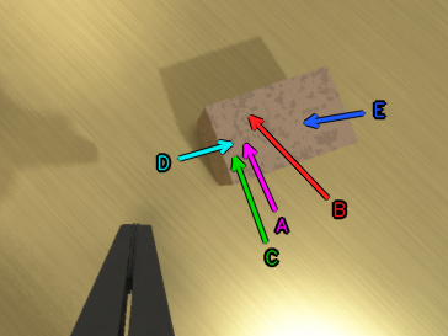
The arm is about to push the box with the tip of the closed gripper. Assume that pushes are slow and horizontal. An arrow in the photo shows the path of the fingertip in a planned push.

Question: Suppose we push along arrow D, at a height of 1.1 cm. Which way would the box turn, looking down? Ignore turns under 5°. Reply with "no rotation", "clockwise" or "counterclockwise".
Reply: no rotation
